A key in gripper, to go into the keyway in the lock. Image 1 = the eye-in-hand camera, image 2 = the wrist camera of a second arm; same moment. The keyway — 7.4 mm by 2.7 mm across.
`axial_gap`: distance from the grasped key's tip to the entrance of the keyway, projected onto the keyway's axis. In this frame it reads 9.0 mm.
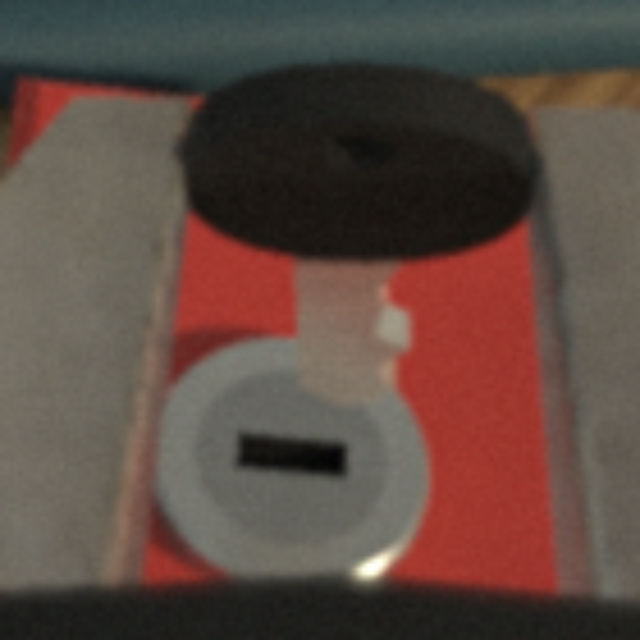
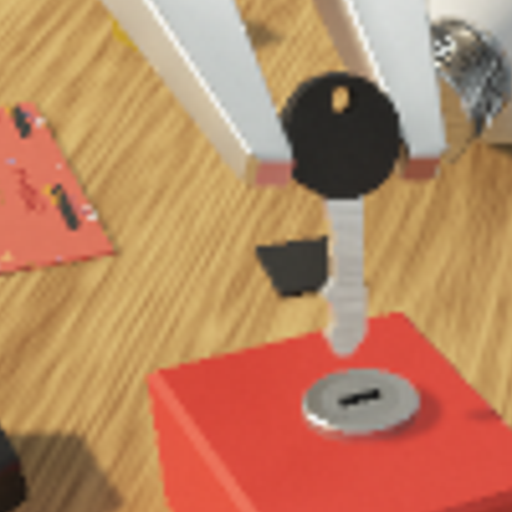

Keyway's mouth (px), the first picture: (291, 455)
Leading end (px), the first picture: (354, 387)
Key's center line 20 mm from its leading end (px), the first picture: (356, 268)
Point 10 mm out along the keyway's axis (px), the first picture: (315, 372)
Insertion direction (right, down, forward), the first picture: [-0.17, 0.73, 0.67]
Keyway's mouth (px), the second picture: (360, 398)
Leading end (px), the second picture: (341, 354)
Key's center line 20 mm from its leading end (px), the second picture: (340, 229)
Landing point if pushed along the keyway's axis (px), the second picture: (345, 401)
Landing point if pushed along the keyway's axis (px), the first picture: (331, 461)
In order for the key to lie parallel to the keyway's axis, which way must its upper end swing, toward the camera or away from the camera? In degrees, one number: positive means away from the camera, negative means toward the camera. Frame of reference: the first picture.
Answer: 15
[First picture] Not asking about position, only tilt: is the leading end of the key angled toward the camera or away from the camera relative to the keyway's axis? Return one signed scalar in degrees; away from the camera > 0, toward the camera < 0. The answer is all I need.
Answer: 15
